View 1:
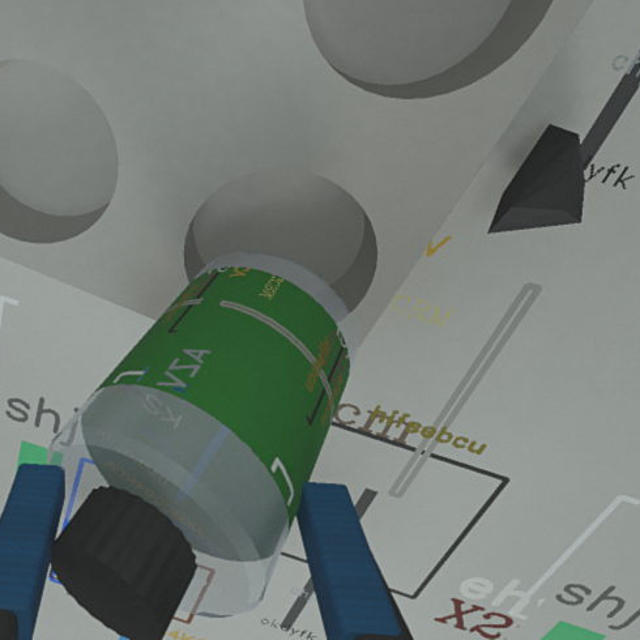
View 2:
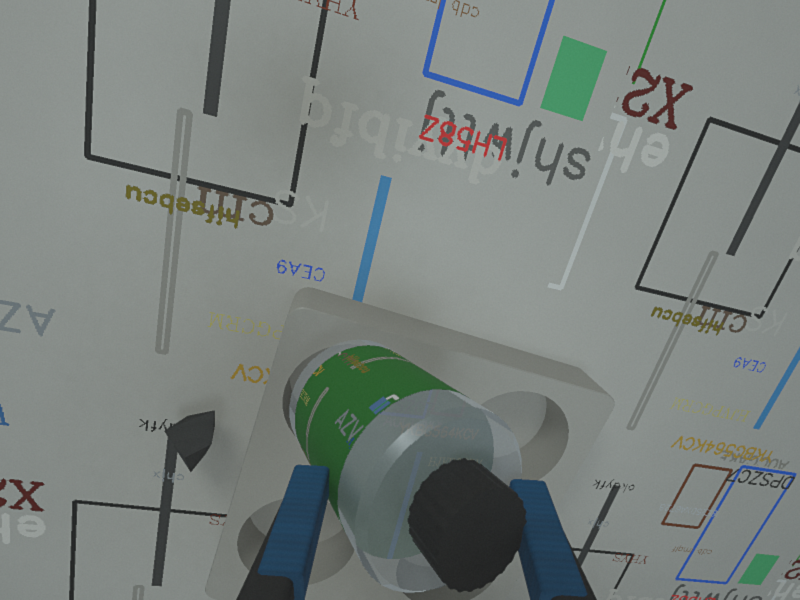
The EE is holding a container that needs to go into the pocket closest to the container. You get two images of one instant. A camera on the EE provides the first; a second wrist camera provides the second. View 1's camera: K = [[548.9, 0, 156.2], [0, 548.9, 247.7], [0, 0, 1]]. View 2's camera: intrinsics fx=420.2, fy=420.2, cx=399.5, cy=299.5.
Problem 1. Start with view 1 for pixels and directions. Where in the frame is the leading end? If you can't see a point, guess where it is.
x=270, y=322
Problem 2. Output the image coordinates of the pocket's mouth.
x=277, y=260
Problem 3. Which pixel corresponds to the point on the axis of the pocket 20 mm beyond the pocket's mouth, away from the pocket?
x=278, y=294
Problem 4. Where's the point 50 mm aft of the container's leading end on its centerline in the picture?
x=182, y=465
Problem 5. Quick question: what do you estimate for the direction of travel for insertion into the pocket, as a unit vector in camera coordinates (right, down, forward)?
[0.18, -0.42, 0.89]
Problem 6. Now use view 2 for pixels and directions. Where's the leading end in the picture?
x=351, y=399
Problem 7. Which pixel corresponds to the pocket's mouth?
x=349, y=403
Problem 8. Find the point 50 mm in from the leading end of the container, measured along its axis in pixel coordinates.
x=417, y=469
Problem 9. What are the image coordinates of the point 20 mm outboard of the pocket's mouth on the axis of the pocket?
x=349, y=433
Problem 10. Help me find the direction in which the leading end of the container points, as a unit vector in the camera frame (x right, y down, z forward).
[-0.45, -0.16, 0.88]
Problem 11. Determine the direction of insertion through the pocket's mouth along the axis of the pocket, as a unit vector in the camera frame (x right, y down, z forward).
[-0.12, -0.32, 0.94]
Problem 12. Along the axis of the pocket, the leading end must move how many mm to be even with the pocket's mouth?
15.2 mm
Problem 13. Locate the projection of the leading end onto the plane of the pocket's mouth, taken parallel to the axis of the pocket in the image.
x=350, y=378
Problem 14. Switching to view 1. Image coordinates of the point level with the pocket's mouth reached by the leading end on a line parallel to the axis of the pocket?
x=270, y=294
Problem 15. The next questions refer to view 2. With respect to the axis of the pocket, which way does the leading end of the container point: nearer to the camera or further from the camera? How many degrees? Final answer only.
further, 8°
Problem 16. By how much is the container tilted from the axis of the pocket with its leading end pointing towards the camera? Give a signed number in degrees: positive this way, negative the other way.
-8
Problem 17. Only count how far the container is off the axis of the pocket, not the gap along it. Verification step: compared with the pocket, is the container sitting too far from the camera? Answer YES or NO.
NO
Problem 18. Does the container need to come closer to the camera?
No.
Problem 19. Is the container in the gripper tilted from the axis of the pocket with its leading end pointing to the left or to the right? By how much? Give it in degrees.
left, 20°
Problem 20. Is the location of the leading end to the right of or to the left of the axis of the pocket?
right
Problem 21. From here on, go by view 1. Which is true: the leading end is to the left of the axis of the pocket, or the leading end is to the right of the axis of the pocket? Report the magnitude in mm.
left, 2.2 mm
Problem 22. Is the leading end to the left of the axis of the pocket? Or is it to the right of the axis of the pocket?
left
